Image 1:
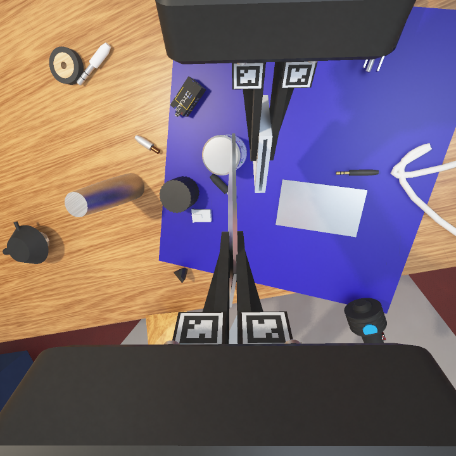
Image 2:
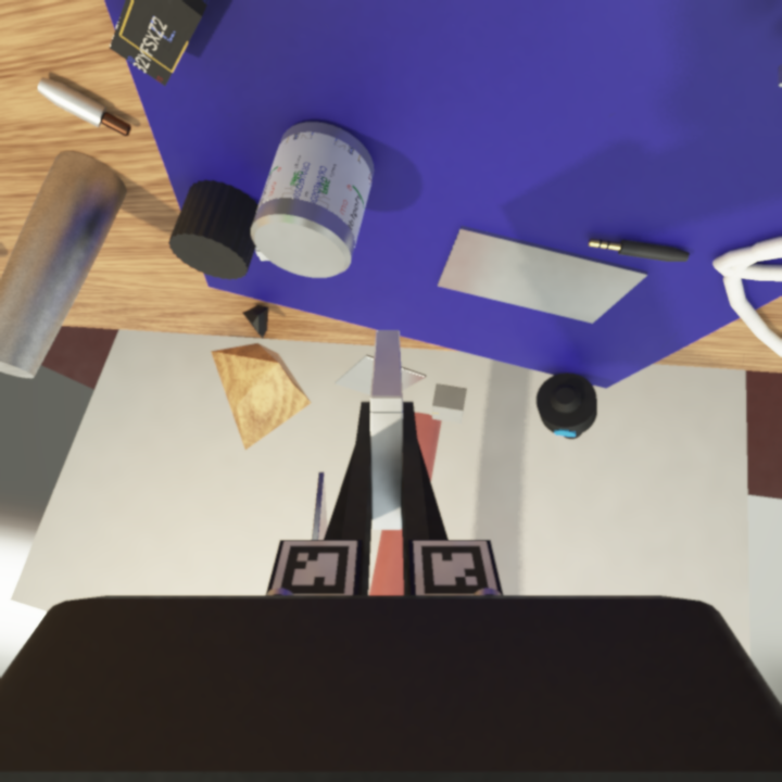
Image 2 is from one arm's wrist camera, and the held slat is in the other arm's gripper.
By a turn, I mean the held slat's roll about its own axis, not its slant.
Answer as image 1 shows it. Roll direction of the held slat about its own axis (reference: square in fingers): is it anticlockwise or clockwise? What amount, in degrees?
Clockwise, 4°
